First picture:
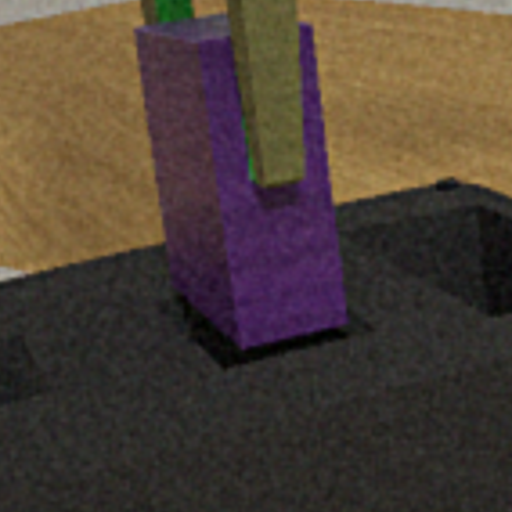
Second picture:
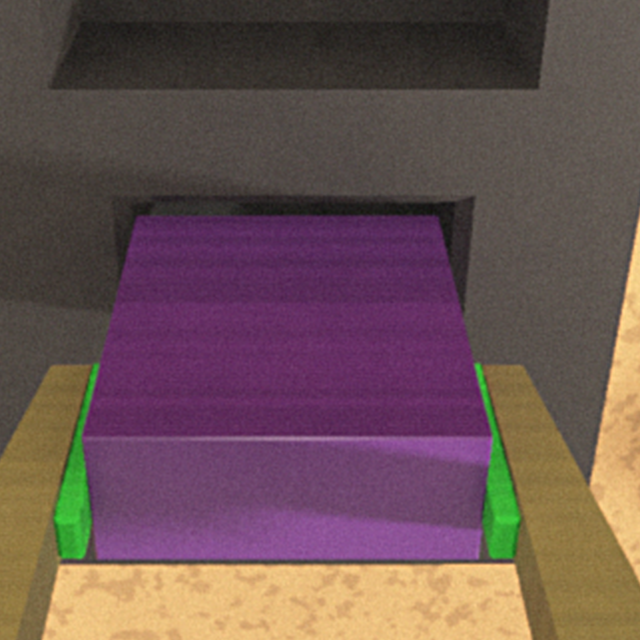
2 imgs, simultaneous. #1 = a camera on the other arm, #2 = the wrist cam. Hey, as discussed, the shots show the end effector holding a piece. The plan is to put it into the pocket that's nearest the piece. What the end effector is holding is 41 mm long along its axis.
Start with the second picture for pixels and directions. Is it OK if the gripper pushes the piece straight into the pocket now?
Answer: Yes. It's lined up and straight, so push it straight in.

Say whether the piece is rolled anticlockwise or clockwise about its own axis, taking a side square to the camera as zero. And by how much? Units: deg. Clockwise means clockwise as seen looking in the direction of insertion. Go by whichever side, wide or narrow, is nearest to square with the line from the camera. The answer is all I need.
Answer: 0.0°

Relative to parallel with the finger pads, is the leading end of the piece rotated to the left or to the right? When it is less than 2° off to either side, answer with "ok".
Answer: ok
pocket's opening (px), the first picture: (248,308)
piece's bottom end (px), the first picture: (253,303)
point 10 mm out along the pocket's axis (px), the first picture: (238,243)
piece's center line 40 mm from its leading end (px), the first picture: (216,34)
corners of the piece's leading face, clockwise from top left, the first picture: (172,286), (263,265), (348,324), (241,350)
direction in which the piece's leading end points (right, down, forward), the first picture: [0.09, 0.92, 0.39]
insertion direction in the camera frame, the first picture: [0.10, 0.91, 0.40]
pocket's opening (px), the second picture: (293,274)
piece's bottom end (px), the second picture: (287,268)
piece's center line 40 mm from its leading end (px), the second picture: (287,491)
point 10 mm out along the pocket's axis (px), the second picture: (293,319)
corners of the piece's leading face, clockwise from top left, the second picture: (136,215), (437,215), (429,318), (144,318)
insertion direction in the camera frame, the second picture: [0.00, -0.49, 0.87]
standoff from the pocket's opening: 0.3 mm
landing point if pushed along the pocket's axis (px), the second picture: (287,267)
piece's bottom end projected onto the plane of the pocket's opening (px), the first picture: (253,305)
